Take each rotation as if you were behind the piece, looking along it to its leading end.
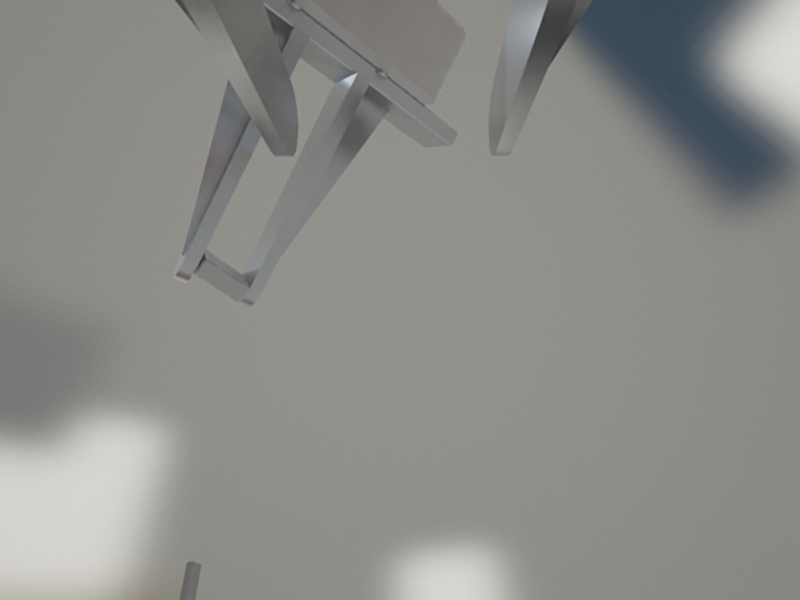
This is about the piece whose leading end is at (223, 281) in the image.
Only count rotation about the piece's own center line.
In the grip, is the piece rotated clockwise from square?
no
